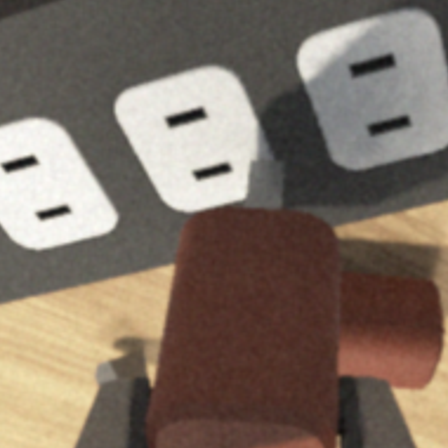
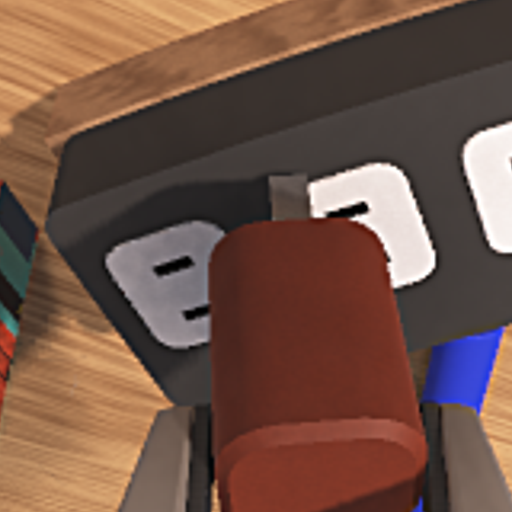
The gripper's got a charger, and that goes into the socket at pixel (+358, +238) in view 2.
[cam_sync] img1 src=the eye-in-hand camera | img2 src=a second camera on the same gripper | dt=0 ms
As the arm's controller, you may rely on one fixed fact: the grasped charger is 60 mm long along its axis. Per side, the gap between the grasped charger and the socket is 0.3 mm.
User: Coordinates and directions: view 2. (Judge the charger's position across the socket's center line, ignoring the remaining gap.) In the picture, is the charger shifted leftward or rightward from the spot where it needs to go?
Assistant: It's shifted leftward.

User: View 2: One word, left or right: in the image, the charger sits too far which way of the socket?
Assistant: left

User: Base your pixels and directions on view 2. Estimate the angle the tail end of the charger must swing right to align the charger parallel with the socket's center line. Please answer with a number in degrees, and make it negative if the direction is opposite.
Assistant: -3

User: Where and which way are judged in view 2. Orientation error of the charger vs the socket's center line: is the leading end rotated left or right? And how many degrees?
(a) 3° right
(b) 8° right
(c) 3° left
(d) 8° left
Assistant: c

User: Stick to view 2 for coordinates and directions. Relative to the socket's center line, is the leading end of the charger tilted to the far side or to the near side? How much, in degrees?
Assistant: far side, 1°

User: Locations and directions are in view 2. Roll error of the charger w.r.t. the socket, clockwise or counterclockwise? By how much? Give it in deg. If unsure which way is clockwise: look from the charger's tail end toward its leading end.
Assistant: clockwise, 19°

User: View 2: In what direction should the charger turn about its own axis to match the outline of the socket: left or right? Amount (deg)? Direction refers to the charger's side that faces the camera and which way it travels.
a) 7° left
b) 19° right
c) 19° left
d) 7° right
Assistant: c

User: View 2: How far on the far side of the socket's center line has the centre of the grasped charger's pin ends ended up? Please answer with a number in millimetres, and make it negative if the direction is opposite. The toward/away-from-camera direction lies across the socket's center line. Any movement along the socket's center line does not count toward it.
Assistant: -9.5

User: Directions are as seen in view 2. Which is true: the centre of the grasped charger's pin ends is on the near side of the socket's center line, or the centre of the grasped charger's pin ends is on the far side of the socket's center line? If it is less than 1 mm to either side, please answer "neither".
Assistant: near side

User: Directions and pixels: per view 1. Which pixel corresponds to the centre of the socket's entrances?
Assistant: (199, 145)

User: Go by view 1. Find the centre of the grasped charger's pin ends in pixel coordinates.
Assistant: (266, 188)

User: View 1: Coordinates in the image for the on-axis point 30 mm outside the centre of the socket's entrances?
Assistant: (187, 264)

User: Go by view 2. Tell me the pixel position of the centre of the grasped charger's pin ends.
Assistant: (288, 207)

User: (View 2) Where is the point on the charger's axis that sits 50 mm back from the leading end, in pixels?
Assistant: (316, 437)

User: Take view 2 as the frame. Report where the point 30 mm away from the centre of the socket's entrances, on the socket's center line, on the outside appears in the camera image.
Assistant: (373, 364)

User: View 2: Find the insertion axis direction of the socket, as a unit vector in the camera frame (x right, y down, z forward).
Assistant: [-0.06, -0.74, 0.67]

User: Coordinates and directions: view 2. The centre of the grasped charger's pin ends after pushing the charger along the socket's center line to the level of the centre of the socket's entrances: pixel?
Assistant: (288, 202)

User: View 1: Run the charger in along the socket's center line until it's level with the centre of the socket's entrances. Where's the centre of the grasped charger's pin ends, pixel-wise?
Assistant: (266, 184)
